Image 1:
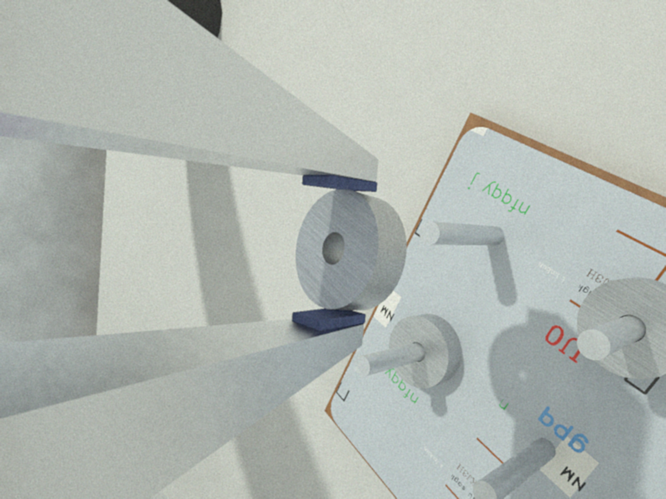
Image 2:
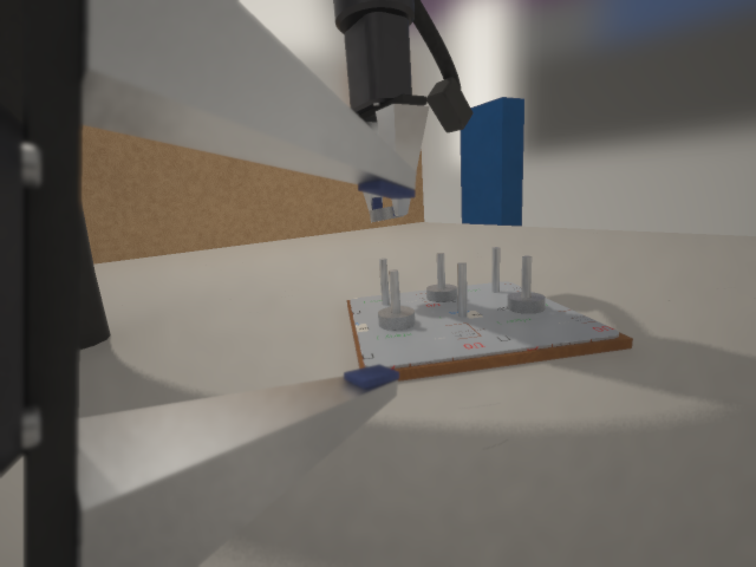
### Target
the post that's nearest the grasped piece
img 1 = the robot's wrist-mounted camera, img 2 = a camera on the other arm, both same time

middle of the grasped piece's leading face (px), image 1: [362, 253]
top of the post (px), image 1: [429, 233]
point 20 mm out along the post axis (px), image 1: [389, 231]
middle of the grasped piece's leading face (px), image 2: [387, 219]
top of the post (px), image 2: [382, 258]
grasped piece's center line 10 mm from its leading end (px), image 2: [385, 208]
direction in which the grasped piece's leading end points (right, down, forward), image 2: [0.18, 0.97, 0.17]
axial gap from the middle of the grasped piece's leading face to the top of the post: 35.9 mm
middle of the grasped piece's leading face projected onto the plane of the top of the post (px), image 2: [389, 258]
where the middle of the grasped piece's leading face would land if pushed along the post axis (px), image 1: [438, 252]
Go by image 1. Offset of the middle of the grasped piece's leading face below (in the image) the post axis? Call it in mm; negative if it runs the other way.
6.1
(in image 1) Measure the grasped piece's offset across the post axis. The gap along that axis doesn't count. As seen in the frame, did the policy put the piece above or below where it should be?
Below
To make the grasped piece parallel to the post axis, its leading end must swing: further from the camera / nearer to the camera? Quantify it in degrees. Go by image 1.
further, 2°
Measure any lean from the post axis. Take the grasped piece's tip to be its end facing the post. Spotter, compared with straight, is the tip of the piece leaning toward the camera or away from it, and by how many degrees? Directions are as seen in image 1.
Toward the camera, 2°
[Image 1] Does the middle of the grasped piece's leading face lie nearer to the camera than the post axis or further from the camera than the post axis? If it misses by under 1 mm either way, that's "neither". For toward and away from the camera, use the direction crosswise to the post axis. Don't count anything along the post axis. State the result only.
nearer
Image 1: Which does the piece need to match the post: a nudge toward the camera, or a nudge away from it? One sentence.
It needs a nudge away from the camera.
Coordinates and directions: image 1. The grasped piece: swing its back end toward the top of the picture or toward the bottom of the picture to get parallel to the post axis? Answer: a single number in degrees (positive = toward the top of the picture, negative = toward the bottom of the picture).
-7
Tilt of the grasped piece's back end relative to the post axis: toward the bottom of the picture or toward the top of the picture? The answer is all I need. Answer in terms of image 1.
up
